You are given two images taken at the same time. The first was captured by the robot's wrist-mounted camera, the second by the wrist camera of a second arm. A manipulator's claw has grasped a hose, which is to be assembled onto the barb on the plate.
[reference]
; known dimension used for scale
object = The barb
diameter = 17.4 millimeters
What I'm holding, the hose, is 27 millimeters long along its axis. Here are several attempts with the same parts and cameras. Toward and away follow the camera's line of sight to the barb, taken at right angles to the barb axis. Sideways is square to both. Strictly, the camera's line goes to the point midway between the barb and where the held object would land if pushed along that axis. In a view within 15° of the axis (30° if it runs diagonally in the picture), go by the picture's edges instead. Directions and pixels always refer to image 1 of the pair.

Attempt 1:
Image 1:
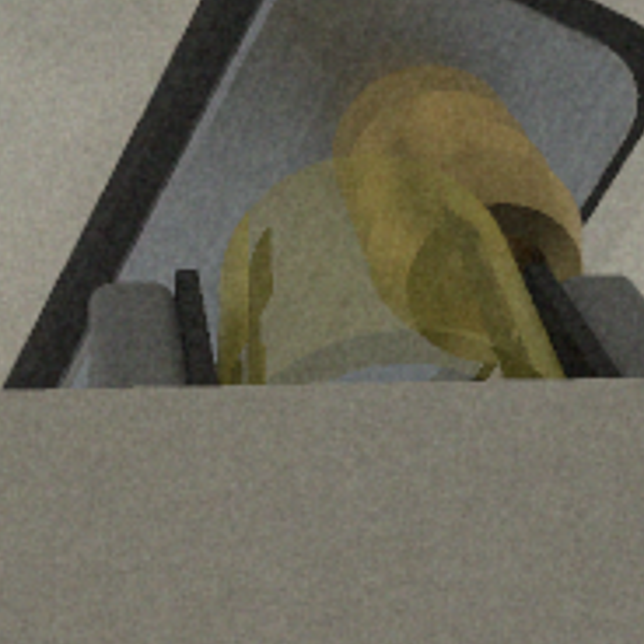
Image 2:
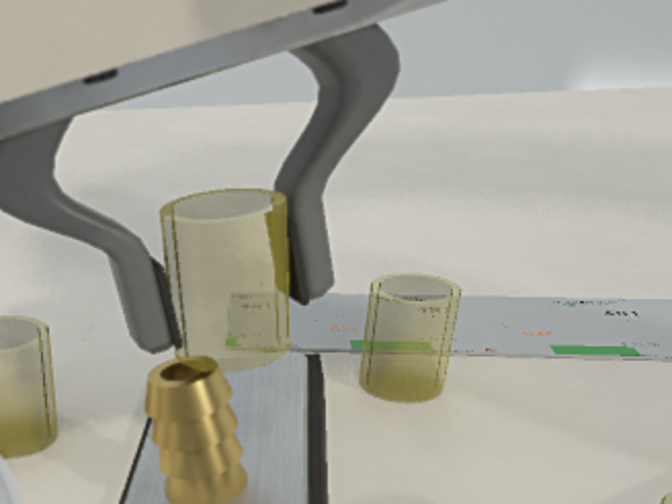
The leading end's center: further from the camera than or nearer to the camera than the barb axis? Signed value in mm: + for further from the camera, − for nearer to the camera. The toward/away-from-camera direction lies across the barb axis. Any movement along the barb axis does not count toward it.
-4.8

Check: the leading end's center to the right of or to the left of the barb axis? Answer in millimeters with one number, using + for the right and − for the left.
-9.1

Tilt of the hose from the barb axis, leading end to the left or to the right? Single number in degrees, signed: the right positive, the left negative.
4
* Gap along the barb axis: 1.6 mm

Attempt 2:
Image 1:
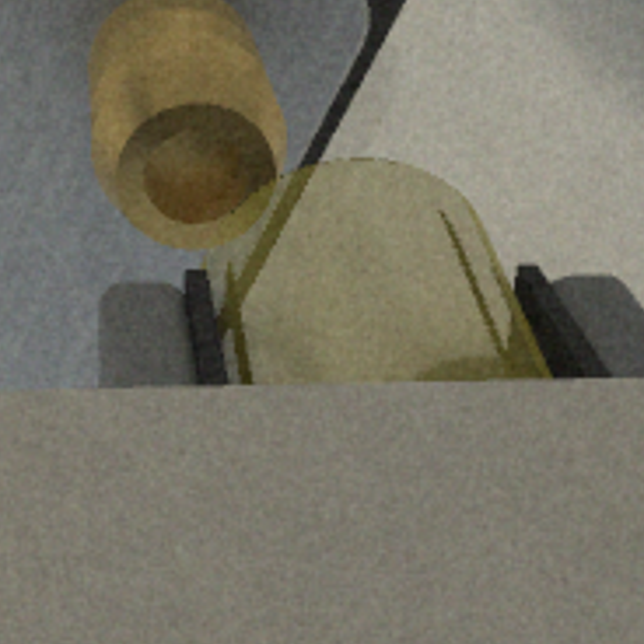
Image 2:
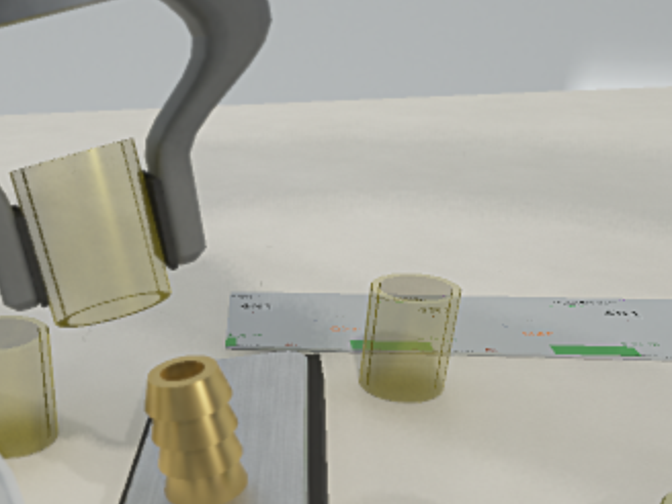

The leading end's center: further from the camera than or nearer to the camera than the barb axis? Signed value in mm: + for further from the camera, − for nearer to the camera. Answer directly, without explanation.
4.0

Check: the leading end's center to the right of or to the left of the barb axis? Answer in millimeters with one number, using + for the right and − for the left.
9.0
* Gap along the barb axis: 15.0 mm

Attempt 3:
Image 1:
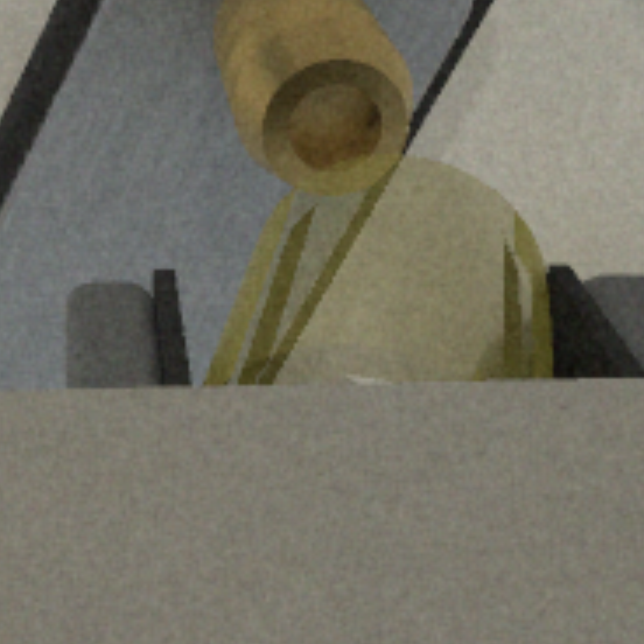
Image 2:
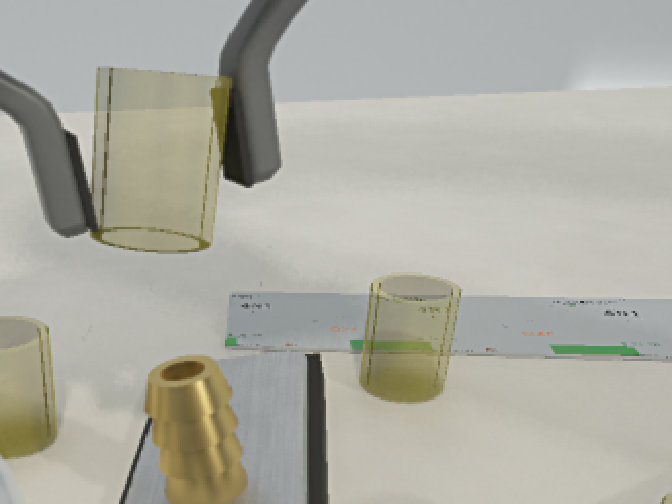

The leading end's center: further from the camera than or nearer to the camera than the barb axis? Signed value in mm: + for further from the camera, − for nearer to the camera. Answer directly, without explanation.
2.2

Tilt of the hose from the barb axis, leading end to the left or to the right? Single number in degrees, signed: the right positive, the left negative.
15
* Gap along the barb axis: 25.0 mm

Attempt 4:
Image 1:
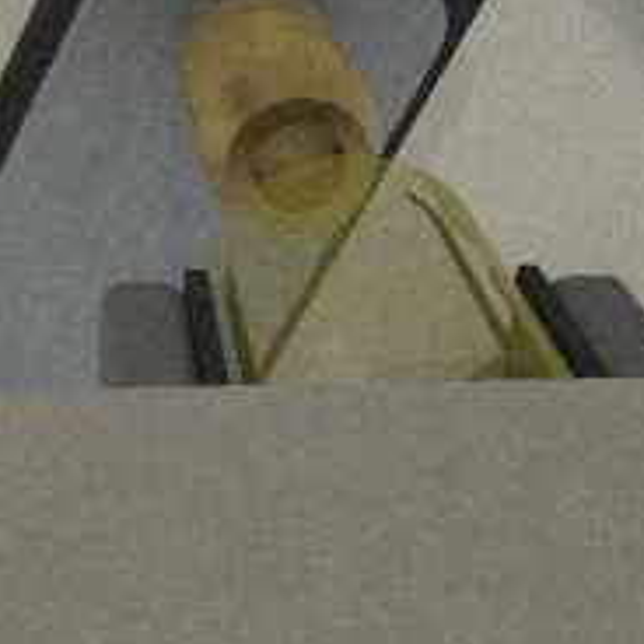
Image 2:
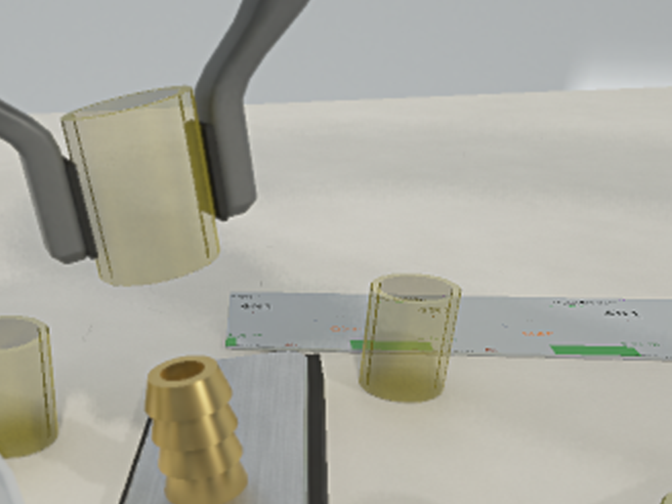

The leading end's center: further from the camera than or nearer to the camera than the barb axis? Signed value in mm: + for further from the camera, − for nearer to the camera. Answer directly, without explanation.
0.0

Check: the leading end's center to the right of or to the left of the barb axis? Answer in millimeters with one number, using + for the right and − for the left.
0.0

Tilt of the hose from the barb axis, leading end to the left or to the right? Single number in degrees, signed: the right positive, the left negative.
0
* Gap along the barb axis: 21.0 mm

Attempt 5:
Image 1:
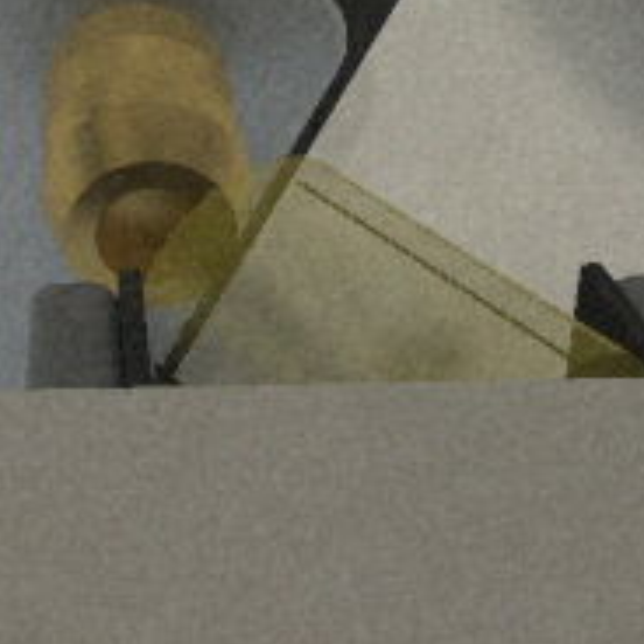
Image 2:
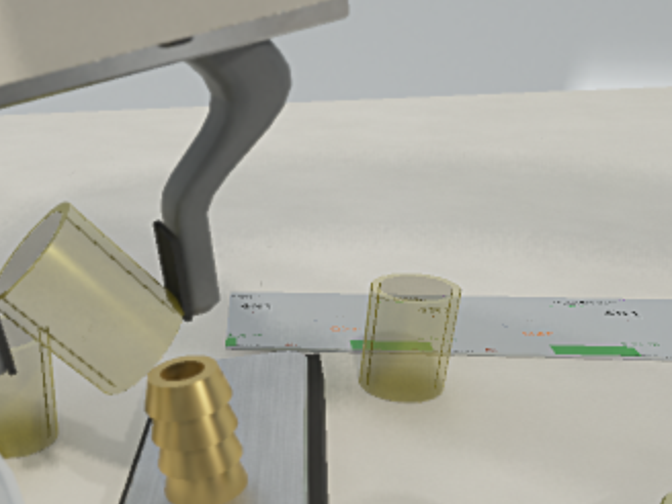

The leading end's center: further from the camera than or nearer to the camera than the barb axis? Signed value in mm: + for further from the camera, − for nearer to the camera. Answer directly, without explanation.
1.2

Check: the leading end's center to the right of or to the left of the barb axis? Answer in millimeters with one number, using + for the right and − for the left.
6.4

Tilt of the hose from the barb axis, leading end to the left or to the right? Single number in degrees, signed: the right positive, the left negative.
-34
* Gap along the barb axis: 6.9 mm

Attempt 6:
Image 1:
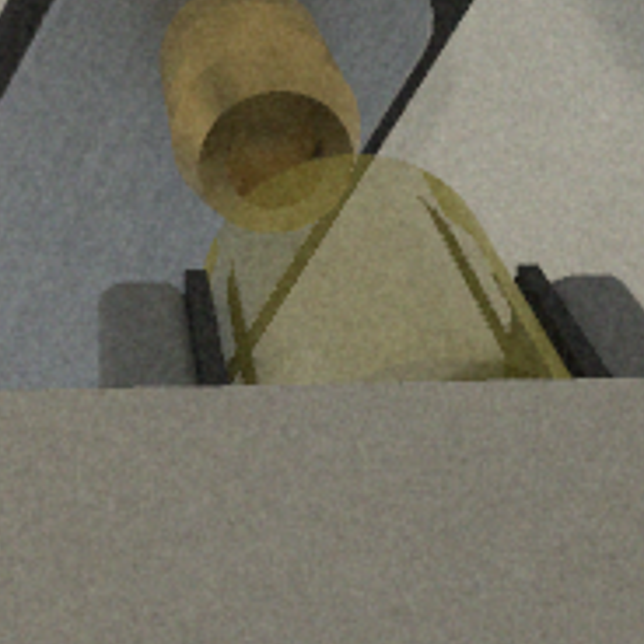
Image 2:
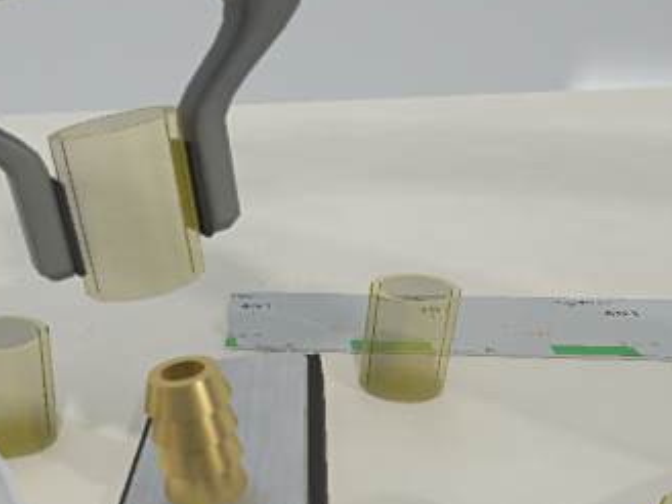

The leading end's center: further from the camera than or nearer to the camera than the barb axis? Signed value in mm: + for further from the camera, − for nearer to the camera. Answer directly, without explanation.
2.6

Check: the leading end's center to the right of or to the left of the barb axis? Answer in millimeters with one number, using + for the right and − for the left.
2.0

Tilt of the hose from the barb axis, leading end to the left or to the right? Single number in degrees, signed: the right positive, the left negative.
0
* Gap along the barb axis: 18.5 mm
